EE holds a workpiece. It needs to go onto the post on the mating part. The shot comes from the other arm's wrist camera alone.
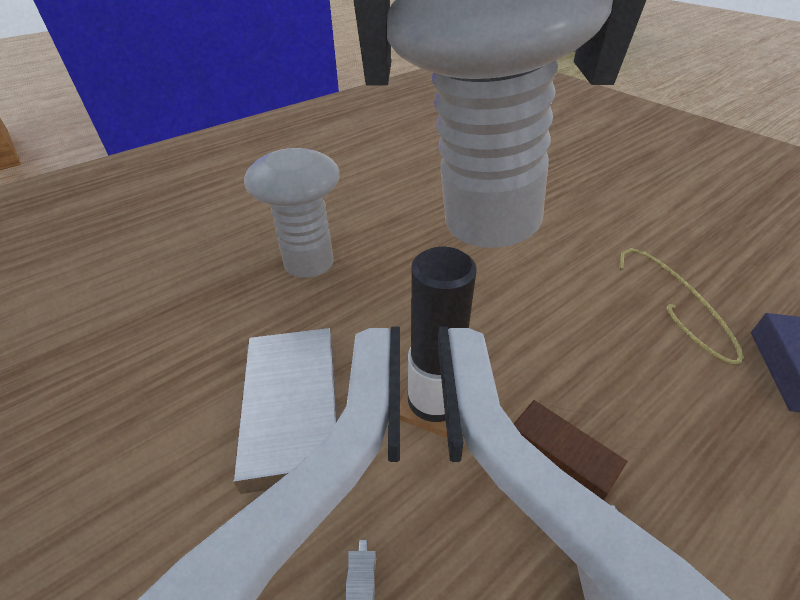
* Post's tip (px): (444, 263)
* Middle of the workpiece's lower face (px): (493, 216)
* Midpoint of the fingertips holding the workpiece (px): (485, 72)
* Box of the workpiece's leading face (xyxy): [445, 188, 542, 248]
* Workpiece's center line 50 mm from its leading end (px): (493, 78)
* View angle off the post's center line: 51°
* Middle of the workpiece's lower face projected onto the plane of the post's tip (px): (488, 248)
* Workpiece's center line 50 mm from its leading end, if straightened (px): (515, 72)

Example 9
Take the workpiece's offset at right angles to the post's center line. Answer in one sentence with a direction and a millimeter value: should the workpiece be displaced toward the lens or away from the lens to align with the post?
It should be displaced 11.5 mm toward the lens.

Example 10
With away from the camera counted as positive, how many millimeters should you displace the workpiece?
-11.5 mm

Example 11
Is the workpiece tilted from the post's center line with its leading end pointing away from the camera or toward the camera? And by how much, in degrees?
Away, 5°

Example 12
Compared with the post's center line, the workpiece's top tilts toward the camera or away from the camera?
Toward

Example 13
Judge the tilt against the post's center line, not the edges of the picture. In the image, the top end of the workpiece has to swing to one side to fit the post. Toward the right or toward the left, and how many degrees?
Toward the right, 7°

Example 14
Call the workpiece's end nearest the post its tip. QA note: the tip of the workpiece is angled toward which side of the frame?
Right

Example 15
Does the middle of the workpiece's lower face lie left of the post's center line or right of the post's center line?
Right
